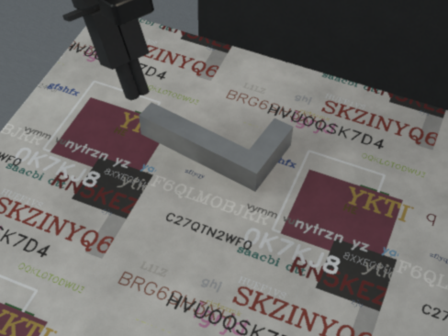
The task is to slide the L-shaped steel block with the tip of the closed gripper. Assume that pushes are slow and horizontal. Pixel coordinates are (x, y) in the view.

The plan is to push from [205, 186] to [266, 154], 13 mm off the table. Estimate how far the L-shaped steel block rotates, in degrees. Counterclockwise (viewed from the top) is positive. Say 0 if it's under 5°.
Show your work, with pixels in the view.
In the view, it goes mostly right.
The center of mass is at [220, 146].
The push's line passes below the center of mass.
Pushing right, below the center of mass, turns it counterclockwise.
Answer: 29
